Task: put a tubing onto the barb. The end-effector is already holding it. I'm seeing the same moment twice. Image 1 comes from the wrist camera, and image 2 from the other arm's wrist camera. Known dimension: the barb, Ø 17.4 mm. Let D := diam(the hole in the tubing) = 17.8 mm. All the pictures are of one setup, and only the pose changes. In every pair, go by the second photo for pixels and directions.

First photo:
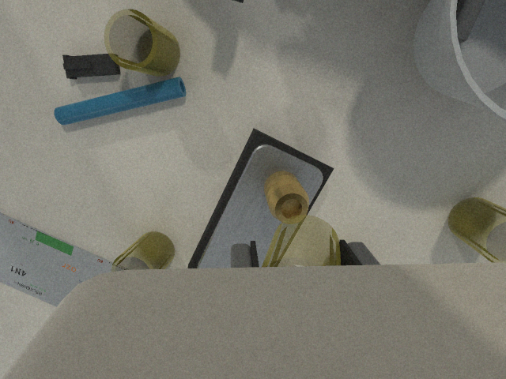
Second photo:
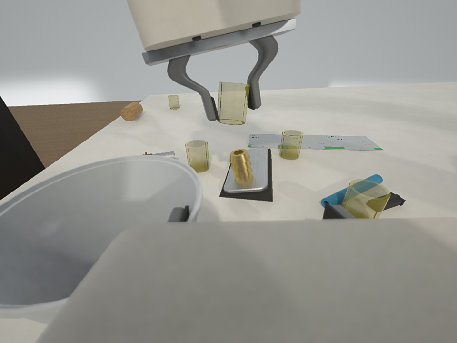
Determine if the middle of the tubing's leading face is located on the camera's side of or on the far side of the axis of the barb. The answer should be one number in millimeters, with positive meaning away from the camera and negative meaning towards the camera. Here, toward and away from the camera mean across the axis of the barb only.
2.2
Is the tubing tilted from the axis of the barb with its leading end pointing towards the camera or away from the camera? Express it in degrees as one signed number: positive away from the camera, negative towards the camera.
-3.4
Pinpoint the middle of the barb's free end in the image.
(238, 152)

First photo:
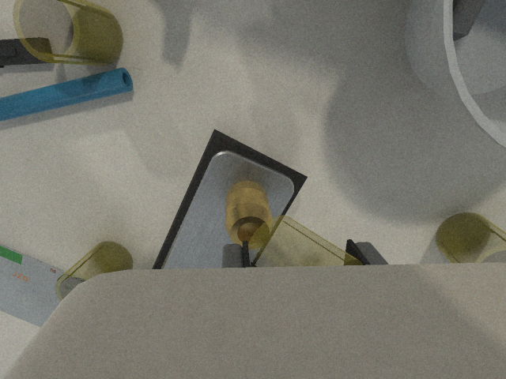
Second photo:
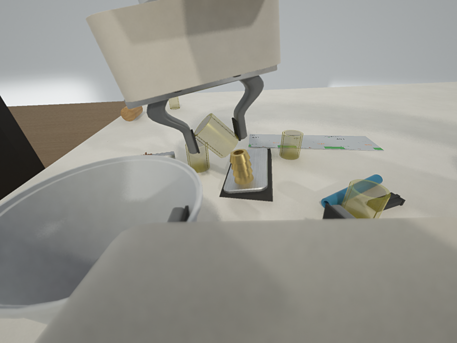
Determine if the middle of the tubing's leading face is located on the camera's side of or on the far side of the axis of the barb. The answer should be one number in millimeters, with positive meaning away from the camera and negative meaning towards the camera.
-1.1
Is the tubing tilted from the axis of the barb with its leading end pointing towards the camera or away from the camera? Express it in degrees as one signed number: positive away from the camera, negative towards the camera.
5.3
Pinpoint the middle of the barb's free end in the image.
(238, 152)

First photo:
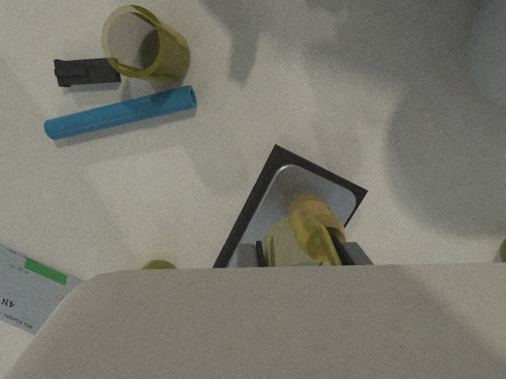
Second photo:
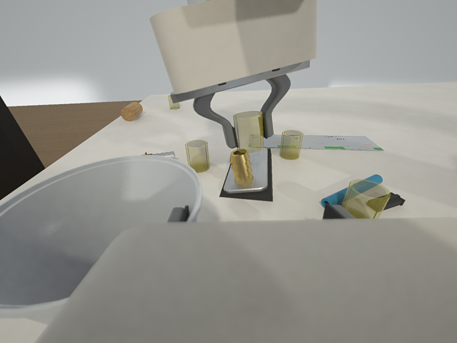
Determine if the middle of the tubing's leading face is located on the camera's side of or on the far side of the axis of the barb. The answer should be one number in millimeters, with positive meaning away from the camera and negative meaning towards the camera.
1.6
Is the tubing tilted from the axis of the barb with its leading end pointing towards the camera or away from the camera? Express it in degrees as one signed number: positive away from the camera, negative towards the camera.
-2.0
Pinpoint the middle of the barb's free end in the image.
(238, 152)

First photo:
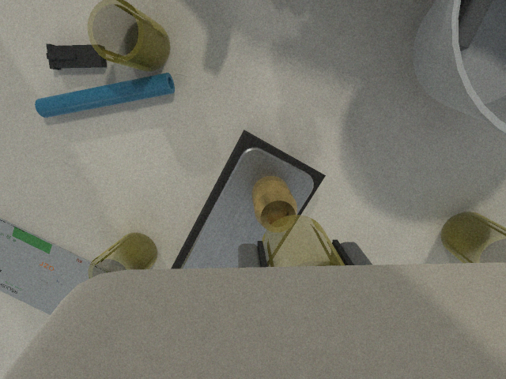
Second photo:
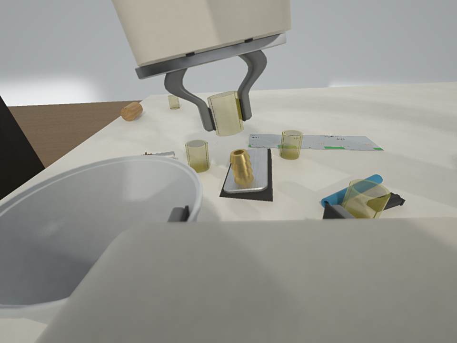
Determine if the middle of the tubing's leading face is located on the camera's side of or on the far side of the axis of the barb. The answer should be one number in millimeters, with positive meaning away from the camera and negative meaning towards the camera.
1.0
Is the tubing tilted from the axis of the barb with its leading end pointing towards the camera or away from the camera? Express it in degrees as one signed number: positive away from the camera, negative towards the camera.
-0.1
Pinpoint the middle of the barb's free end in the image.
(238, 152)
